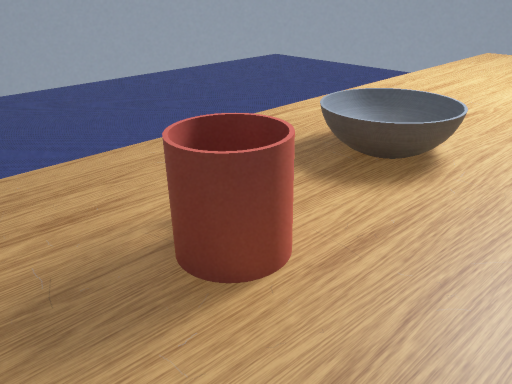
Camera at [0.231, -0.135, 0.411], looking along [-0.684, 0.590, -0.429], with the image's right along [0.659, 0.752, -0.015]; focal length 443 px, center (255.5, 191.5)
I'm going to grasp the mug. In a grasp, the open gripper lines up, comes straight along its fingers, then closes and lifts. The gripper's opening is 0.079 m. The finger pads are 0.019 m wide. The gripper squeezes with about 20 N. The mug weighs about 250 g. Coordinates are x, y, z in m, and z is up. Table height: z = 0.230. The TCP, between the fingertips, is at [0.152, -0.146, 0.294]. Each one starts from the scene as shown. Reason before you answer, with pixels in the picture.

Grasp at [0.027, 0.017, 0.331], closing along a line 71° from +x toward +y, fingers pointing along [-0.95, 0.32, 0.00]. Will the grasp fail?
Open fingertips: [159, 140] and [285, 122]
Their height above the table: 0.101 m
Way in: a finger hits the mug at [289, 138].
Answer: Yes

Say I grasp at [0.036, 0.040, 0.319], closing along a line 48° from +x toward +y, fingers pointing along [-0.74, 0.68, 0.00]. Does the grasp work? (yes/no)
Open fingertips: [200, 146] and [326, 145]
Their height above the table: 0.089 m
Way in: a finger hits the mug at [194, 150].
Answer: no
